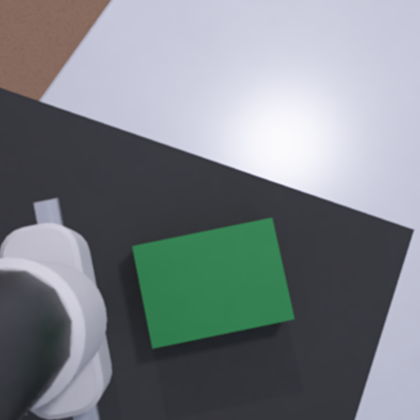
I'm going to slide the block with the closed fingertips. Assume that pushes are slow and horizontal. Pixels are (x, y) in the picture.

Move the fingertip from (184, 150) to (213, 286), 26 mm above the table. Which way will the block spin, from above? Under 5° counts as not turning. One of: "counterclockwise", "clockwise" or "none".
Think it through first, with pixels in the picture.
In the picture, it goes mostly down.
The center of mass is at (211, 282).
The push's line passes through the center of mass.
Pushing down, through the center of mass, slides it with almost no turn.
Answer: none
